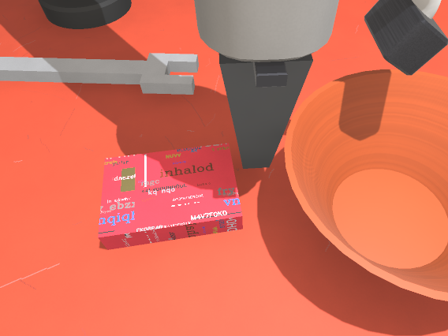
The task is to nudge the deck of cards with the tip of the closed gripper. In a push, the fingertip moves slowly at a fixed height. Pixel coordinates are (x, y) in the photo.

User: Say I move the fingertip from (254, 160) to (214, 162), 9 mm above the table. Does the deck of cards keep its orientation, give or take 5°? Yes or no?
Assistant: No
